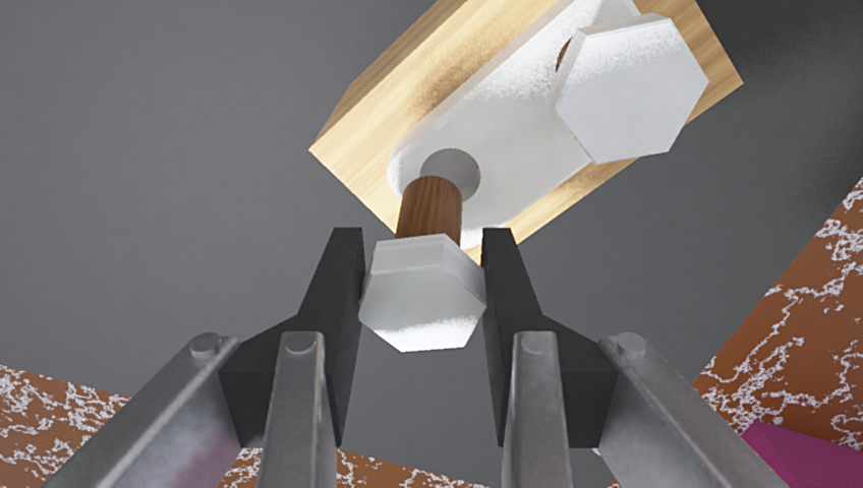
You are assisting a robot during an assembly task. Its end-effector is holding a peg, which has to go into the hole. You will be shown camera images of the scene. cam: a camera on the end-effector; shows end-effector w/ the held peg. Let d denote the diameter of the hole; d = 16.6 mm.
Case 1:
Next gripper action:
Tilt the peg's back end 3° right and 11° closer to the camera, pivoting on its tip. Shift the peg 5 mm right and 5 mm closer to the camera. Then push it straight in.
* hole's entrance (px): (450, 177)
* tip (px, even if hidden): (432, 199)
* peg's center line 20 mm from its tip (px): (426, 248)
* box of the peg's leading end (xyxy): [405, 176, 459, 220]
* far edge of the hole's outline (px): (449, 205)
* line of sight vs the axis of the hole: 22°
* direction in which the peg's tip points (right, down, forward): [0.07, -0.65, 0.76]
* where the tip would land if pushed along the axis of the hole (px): (432, 194)
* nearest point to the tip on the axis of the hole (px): (450, 182)
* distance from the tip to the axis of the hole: 7 mm
